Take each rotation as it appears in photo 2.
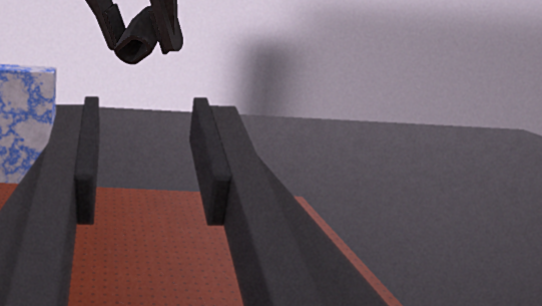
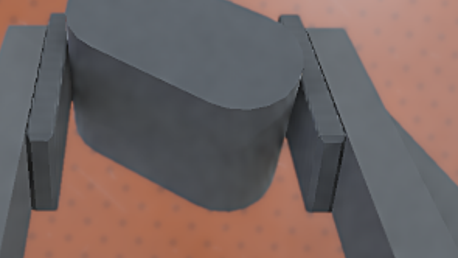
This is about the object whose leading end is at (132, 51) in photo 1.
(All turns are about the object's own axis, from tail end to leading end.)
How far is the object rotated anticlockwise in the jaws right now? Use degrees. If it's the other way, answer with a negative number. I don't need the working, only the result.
-31
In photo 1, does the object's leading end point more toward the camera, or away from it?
Toward
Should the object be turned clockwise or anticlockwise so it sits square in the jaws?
Anticlockwise
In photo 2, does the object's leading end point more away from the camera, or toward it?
Away
